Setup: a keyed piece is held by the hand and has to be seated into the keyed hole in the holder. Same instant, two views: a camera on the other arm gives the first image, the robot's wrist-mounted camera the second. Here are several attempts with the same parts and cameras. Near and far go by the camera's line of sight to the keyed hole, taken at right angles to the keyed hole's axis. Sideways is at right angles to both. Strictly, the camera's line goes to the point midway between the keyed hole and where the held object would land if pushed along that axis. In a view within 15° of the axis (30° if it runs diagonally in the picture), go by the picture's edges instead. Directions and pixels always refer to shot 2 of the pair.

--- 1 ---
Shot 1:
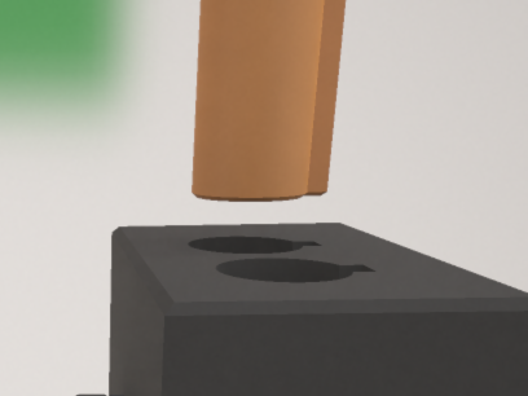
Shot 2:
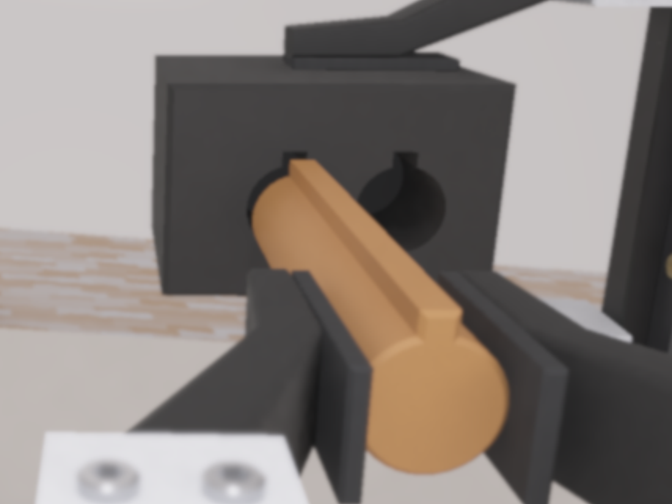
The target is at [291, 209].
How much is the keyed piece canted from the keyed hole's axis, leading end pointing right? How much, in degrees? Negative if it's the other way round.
0
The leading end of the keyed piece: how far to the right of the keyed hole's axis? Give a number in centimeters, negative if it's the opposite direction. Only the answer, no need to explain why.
0.0
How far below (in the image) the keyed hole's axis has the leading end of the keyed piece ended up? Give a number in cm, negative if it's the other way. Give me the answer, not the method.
0.0
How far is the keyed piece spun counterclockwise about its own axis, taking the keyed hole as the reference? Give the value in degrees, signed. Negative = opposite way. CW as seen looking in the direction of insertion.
0
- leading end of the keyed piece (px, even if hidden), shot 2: [297, 218]
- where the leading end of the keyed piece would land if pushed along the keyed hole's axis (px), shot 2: [291, 208]
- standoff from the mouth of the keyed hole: 0.7 cm

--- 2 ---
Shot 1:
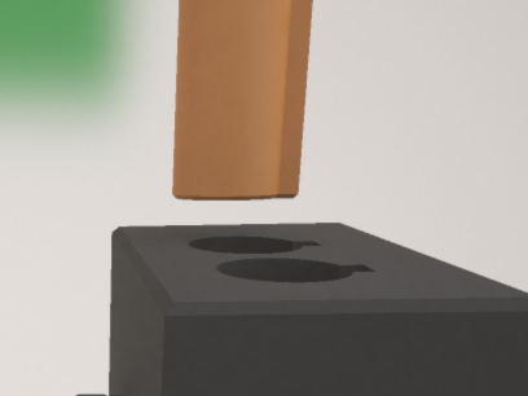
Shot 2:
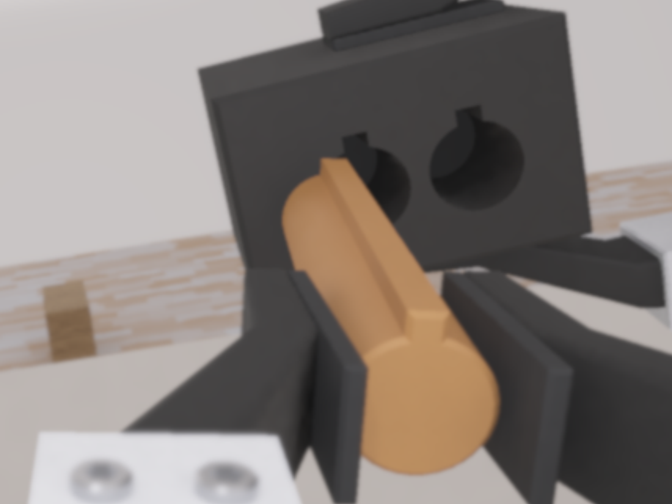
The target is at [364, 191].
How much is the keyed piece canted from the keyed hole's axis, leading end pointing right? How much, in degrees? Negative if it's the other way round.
3
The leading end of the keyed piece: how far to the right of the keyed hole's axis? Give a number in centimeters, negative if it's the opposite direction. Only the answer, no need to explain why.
-0.7
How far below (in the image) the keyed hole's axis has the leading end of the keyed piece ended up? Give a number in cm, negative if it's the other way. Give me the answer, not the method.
0.3
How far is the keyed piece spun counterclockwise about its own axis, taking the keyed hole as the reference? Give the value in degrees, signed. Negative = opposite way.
-14
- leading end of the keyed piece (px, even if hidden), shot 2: [328, 217]
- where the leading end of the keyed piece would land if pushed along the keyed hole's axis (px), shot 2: [323, 209]
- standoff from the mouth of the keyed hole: 0.6 cm

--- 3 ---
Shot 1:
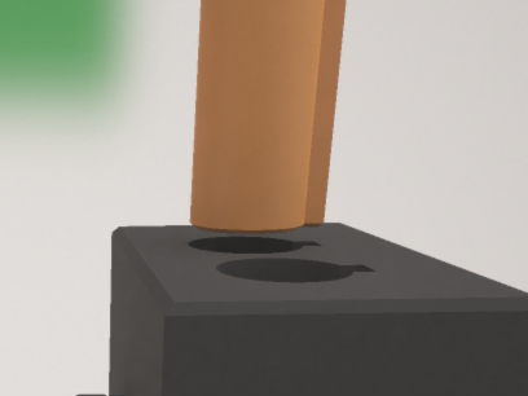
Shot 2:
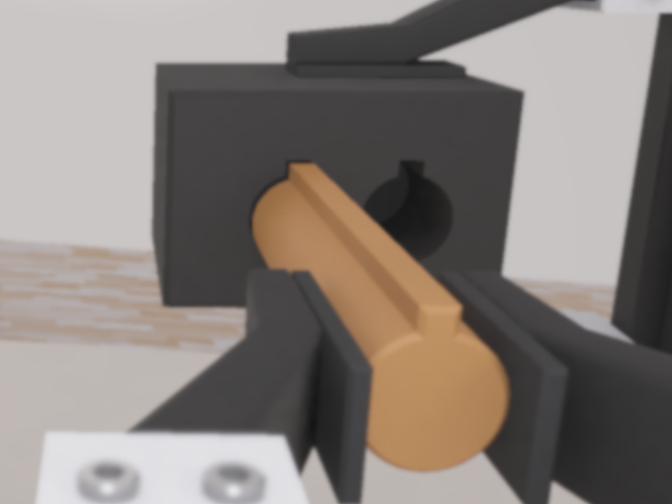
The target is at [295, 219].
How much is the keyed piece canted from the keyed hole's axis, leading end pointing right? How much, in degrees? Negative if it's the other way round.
0
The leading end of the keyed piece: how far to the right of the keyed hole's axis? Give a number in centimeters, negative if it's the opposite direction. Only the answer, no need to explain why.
0.0
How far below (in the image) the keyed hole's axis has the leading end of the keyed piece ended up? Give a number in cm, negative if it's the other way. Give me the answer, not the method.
0.0
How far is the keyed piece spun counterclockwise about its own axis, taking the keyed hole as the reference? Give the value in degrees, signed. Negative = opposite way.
0
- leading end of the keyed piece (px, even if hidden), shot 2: [297, 222]
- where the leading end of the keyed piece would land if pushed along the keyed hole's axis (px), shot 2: [295, 219]
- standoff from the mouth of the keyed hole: 0.3 cm

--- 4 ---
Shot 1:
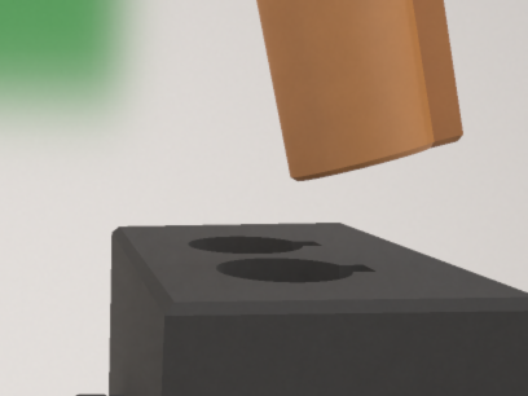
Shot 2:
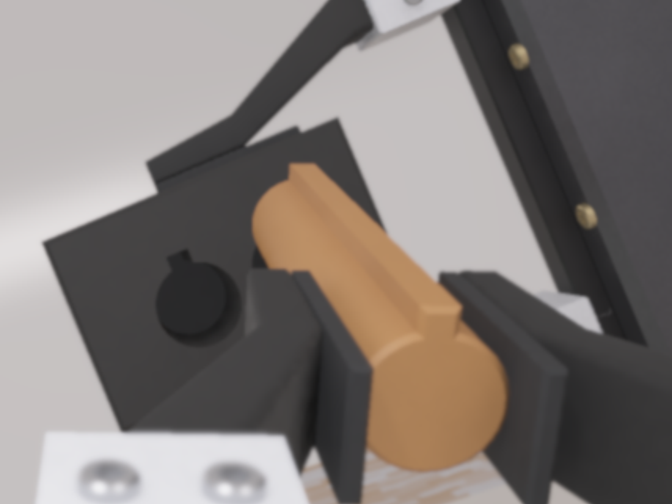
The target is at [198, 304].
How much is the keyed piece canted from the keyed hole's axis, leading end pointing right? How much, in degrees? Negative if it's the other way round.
0
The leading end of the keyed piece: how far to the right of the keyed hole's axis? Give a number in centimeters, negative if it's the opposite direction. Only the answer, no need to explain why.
1.6
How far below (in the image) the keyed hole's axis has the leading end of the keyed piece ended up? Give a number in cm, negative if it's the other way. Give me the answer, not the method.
-1.5
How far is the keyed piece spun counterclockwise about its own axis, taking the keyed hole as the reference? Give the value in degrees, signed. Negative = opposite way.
-23
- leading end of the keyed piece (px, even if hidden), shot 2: [297, 222]
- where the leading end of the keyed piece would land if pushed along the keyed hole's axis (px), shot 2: [285, 223]
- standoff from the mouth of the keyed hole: 1.2 cm

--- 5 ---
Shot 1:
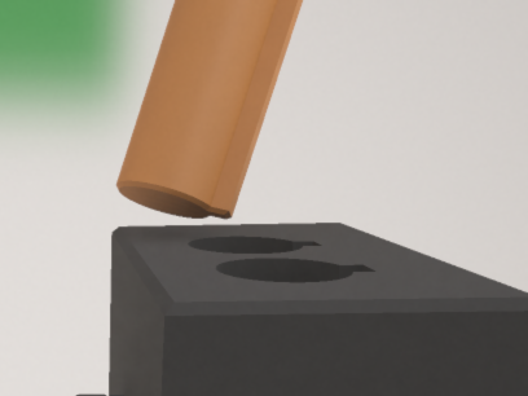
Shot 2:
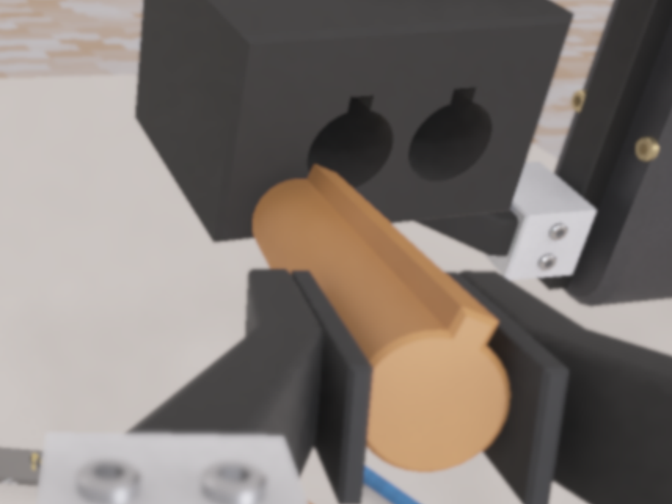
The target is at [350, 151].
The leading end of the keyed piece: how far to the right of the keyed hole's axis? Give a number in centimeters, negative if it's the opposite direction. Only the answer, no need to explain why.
-1.4
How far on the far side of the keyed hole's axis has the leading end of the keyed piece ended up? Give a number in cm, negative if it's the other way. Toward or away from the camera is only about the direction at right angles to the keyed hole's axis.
0.1
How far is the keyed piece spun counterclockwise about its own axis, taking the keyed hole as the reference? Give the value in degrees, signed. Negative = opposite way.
-22
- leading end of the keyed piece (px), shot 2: [297, 222]
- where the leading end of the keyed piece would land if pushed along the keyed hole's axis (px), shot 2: [286, 207]
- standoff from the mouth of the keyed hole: 0.5 cm
